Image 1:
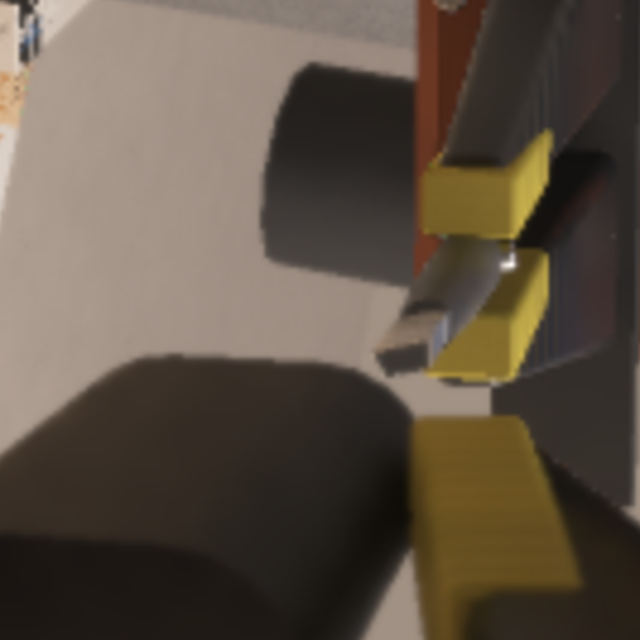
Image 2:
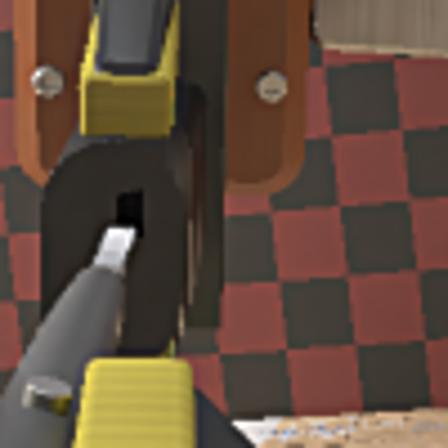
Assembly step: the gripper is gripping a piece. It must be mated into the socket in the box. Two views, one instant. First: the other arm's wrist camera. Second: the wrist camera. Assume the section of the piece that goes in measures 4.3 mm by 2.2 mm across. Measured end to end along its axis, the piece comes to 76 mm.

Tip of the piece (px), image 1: [403, 360]
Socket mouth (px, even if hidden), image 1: [319, 446]
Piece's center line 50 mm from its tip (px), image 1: [469, 261]
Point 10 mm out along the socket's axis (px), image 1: [351, 404]
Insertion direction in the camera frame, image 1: [-0.18, 0.12, -0.98]
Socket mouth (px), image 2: [129, 213]
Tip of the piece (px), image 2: [116, 249]
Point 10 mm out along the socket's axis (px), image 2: [124, 233]
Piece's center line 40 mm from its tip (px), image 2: [53, 401]
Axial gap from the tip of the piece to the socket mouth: 23 mm
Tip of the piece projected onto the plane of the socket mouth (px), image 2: [129, 200]
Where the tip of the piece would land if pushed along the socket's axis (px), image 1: [339, 447]

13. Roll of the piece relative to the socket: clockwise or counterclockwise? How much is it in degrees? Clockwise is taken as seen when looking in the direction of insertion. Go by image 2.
Clockwise, 14.3°

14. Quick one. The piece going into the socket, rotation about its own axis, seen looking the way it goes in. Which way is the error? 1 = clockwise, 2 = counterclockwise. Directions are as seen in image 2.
1

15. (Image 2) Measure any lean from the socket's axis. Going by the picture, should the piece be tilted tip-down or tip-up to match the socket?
tip-down

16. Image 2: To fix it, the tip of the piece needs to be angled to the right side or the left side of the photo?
It needs to be angled to the left side.

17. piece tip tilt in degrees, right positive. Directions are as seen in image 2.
2.8

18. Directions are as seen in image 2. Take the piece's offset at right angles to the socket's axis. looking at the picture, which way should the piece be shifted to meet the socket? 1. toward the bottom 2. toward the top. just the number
1

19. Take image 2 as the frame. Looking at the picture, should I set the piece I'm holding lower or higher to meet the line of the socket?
lower
